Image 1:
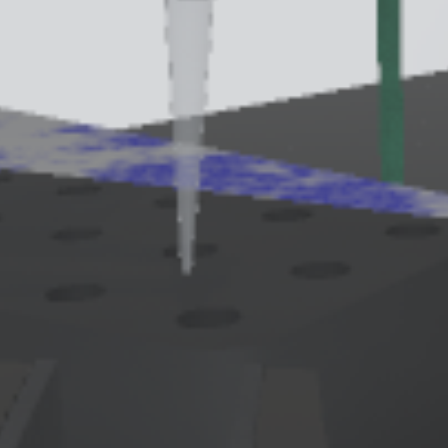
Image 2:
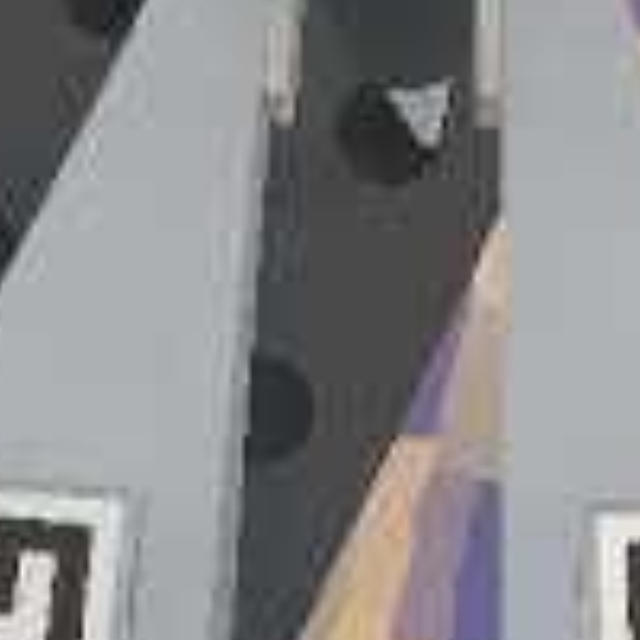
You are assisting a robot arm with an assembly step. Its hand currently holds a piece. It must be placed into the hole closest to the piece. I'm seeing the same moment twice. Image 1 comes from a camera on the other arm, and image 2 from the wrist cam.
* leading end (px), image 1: (186, 272)
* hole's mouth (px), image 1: (209, 317)
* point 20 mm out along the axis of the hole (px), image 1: (200, 217)
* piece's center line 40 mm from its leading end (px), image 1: (188, 54)
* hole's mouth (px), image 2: (392, 129)
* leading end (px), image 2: (429, 140)
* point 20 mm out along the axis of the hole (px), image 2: (420, 99)
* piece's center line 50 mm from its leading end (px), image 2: (407, 24)
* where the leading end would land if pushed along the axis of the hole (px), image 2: (415, 153)
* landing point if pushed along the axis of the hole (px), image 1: (190, 321)
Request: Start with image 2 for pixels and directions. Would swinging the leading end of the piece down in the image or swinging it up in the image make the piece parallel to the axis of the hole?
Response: up
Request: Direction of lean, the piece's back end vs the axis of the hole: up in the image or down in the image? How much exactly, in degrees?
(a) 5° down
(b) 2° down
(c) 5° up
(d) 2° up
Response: d
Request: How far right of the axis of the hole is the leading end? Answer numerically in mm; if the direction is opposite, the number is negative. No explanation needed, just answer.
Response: +3
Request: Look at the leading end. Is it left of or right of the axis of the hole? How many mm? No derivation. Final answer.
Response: right, 3 mm
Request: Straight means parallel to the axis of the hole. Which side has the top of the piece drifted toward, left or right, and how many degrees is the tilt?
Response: Left, 12°
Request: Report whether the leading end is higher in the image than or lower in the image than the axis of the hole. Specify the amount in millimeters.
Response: lower, 3 mm
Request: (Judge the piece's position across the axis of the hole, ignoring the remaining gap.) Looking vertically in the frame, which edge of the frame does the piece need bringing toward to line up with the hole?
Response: The top edge
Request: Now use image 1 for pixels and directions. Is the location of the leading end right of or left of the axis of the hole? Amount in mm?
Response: left, 4 mm
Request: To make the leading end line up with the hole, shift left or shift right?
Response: right
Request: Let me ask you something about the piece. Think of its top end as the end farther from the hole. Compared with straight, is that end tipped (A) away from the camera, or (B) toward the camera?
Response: A
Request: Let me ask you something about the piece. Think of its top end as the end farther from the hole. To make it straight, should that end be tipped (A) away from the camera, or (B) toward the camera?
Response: B
